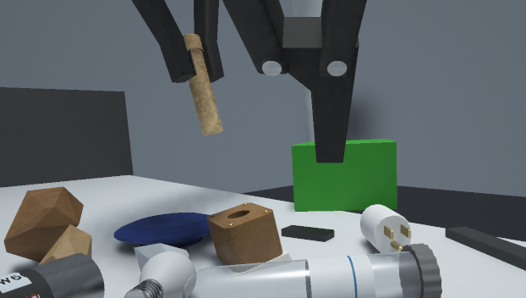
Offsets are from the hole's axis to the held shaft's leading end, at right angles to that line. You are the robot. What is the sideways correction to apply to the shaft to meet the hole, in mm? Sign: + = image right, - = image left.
+2 mm

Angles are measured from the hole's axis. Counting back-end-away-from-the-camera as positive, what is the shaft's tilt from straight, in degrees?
10.5 degrees
